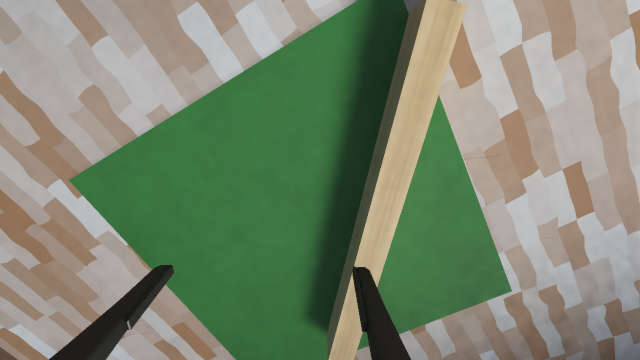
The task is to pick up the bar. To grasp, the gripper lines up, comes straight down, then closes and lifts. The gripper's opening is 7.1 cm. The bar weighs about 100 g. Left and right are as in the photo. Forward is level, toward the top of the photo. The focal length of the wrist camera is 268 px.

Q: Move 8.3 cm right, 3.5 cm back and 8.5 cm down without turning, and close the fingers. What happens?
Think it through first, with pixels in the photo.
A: Open fingertips: (353, 231) and (448, 232)
Their height above the table: 1.9 cm
Way in: clear.
The fingers overlap it by 0.9 cm from their tips.
Width at the pads: 2.2 cm
Once gripped, the pads press on it about 5° from head-on.
Weight: about 100 g
Center of mass: (376, 218), 0.9 cm horizontally from the middle of where it's gripped
The pads can hold that.
Answer: It's held firmly, and lifts cleanly.
